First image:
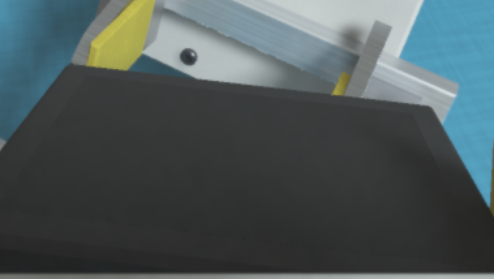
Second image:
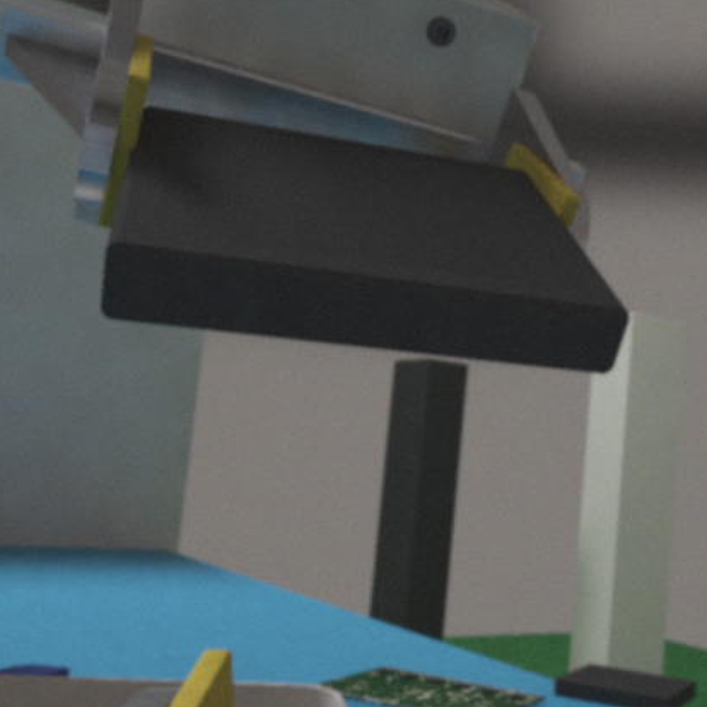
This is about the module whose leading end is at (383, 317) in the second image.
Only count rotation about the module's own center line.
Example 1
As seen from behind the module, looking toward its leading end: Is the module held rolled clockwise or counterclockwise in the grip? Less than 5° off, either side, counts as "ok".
clockwise
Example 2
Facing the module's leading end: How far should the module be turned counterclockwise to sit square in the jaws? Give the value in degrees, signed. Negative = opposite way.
-6
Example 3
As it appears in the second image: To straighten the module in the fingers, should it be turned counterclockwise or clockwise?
clockwise
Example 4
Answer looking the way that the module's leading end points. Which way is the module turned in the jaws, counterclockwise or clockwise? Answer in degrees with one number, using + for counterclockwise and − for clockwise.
-6
